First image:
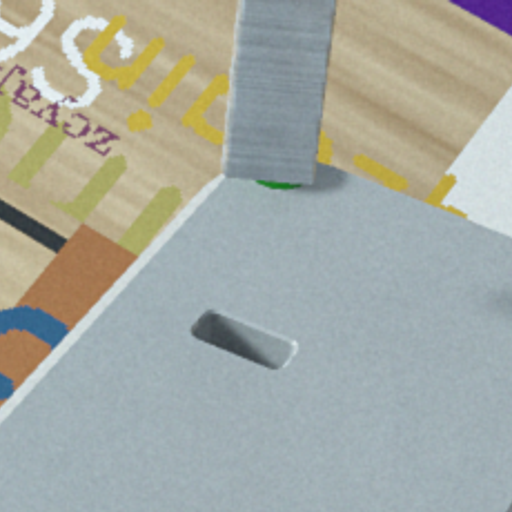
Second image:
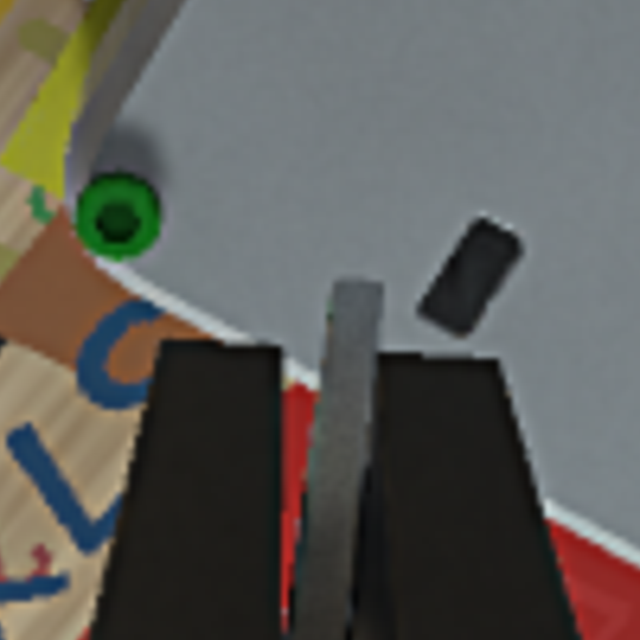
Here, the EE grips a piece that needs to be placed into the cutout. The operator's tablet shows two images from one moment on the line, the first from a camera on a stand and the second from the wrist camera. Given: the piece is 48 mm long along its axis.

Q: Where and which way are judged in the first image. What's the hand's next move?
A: Swing the piece's back end 4.2° to the near side, pivoting on its tip. Roll it 26.8° clockwise, as seen from its back end. Move the piece 8.2 mm to the near side. Then guide it straight in.
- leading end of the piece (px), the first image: (267, 171)
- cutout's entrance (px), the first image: (244, 338)
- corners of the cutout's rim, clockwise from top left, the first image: (211, 308), (299, 344), (278, 370), (189, 333)
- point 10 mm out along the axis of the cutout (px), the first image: (256, 246)
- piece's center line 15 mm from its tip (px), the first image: (286, 12)
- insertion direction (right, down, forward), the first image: [-0.18, 0.70, 0.69]
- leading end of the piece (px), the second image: (355, 333)
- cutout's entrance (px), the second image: (470, 277)
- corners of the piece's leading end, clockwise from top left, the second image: (332, 275), (385, 280), (376, 390), (324, 385)
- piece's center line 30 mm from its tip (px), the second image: (325, 592)
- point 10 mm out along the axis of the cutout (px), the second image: (481, 343)
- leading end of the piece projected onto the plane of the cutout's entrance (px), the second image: (350, 258)
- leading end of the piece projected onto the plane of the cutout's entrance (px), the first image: (253, 277)
